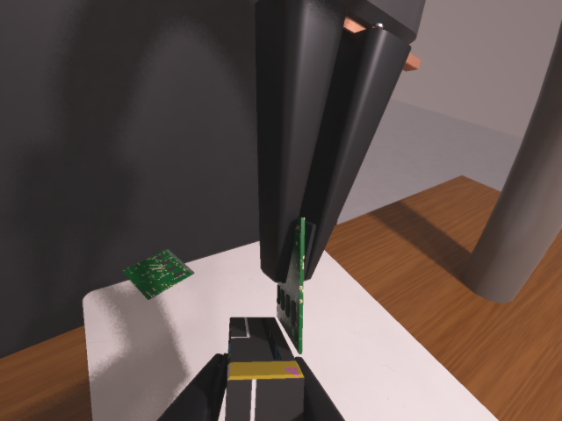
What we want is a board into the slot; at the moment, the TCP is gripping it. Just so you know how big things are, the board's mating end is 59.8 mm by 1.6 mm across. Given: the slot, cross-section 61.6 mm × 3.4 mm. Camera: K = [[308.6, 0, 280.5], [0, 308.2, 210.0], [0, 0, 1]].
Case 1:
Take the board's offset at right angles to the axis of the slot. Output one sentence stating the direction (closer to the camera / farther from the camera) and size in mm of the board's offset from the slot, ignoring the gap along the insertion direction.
The board is 5 mm farther from the camera.

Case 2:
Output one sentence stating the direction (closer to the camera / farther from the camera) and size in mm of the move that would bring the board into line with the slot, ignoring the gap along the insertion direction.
Move it 5 mm closer to the camera.

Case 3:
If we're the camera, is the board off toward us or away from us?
away from us

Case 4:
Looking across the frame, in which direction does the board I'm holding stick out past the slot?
To the right.
